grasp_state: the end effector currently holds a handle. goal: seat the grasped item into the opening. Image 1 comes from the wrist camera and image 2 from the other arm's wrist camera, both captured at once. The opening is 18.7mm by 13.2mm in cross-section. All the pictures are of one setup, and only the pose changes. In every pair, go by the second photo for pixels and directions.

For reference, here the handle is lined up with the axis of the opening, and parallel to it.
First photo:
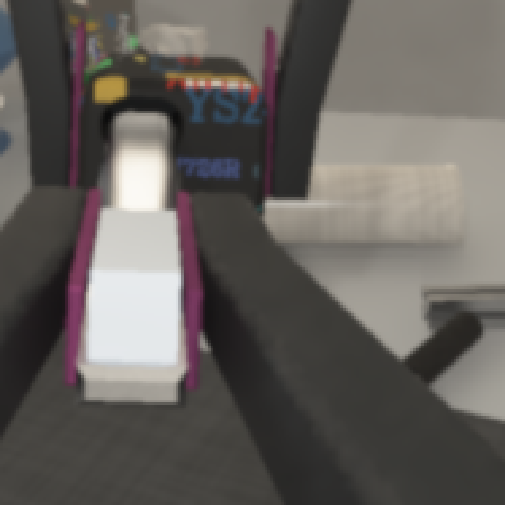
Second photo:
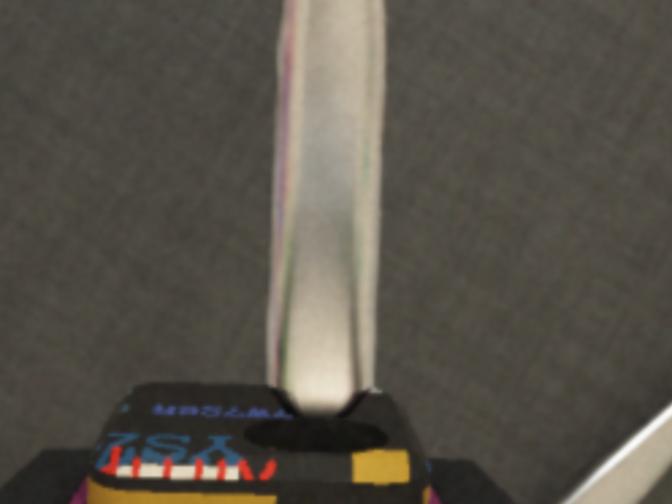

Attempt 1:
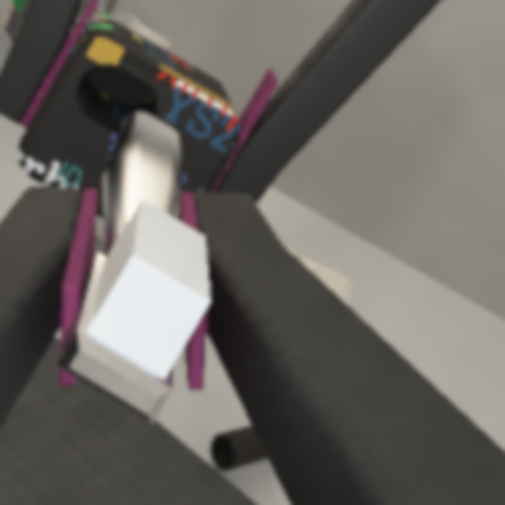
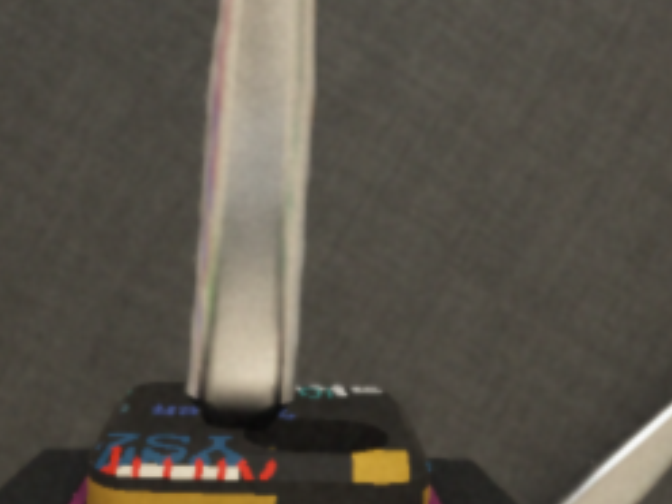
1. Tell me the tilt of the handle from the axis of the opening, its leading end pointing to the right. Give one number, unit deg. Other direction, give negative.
-2

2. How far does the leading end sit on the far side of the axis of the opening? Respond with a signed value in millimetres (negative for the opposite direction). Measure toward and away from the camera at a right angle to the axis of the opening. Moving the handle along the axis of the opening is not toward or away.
2.8

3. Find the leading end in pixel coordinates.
(237, 423)

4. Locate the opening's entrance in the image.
(316, 435)

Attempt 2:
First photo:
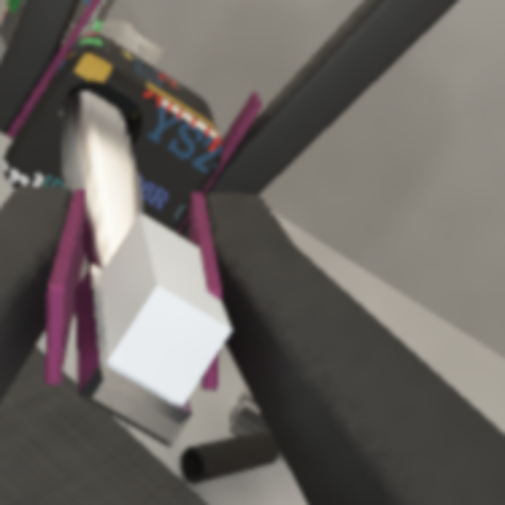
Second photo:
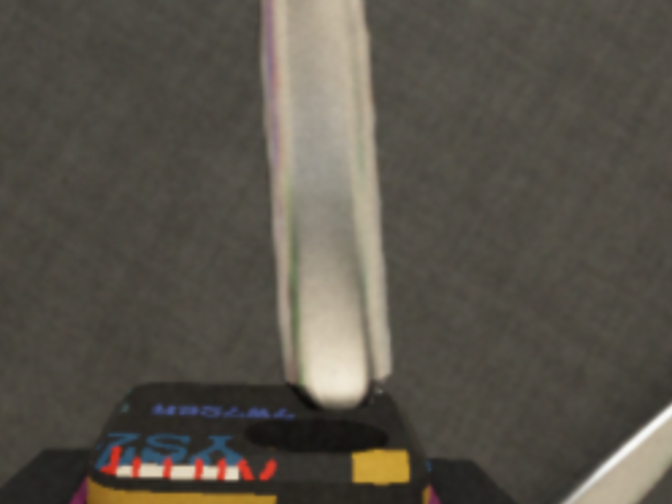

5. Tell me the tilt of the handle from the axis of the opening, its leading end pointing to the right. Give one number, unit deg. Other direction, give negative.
6

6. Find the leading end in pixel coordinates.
(338, 403)

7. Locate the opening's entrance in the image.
(316, 435)

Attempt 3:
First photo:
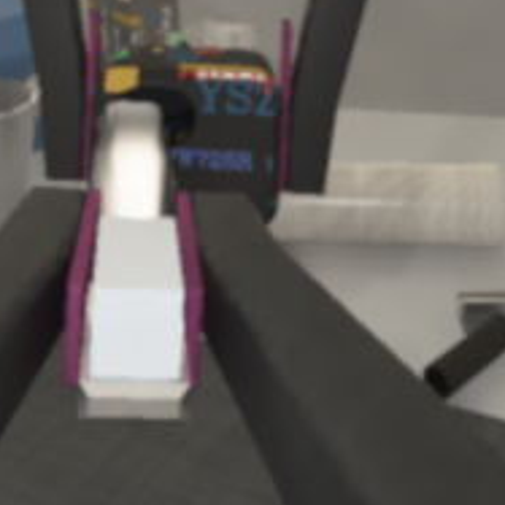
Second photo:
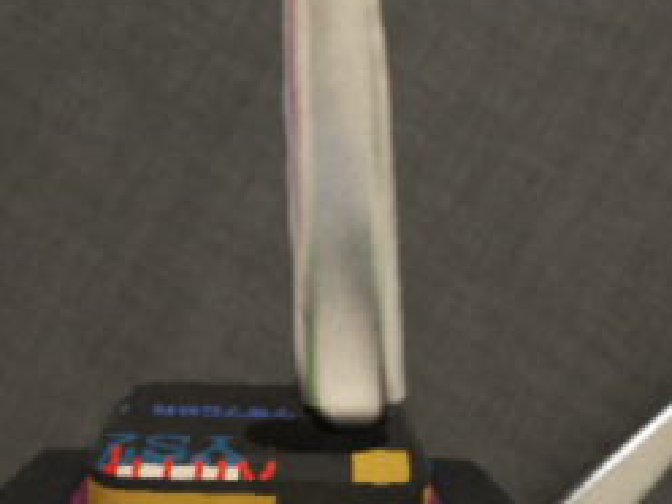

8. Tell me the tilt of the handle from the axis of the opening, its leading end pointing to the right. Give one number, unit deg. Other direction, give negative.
5

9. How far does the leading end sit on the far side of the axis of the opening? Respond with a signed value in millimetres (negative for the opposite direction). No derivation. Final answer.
0.5

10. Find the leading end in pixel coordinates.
(352, 427)

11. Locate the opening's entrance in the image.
(316, 435)

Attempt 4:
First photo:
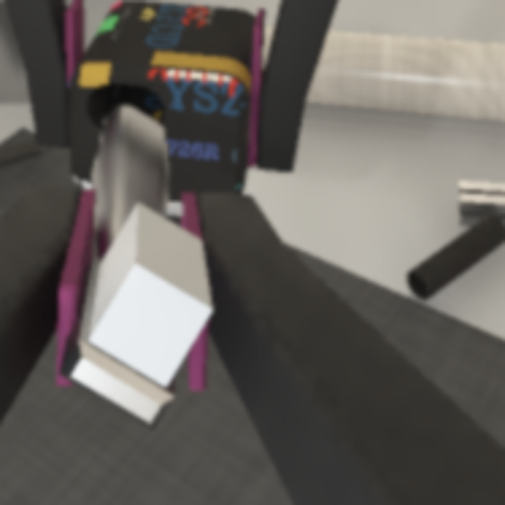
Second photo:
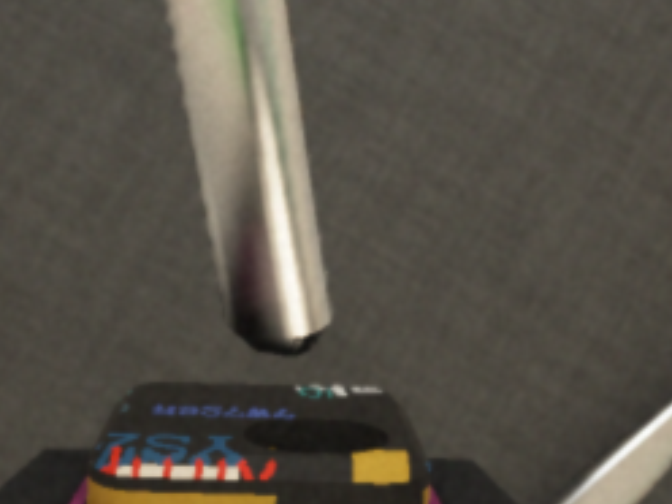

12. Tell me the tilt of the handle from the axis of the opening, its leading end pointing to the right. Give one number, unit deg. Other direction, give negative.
9

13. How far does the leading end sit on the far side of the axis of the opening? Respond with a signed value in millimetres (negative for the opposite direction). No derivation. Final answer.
-2.8

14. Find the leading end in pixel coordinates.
(282, 342)

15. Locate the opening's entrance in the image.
(316, 435)

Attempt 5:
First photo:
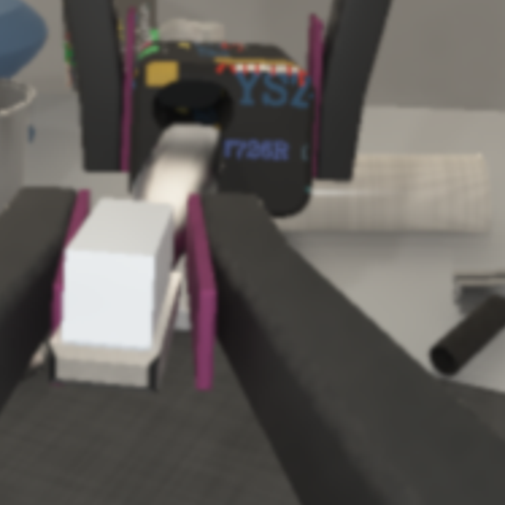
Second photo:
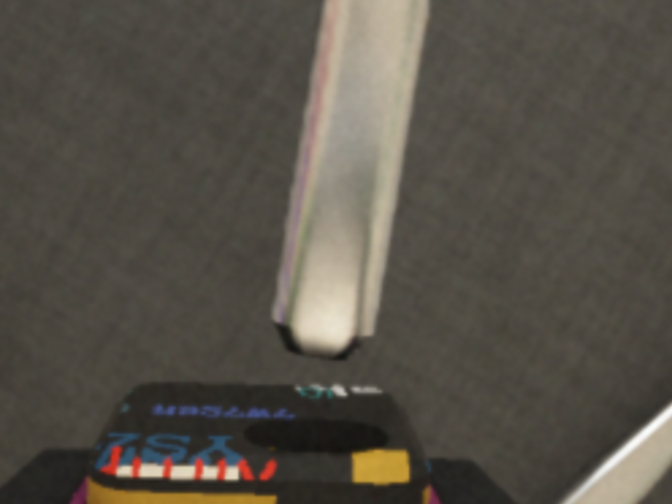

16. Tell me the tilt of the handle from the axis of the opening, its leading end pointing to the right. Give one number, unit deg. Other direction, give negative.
-7

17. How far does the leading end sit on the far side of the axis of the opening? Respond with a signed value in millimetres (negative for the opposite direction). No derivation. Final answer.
5.4

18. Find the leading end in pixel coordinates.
(316, 352)

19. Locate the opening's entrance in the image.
(316, 435)
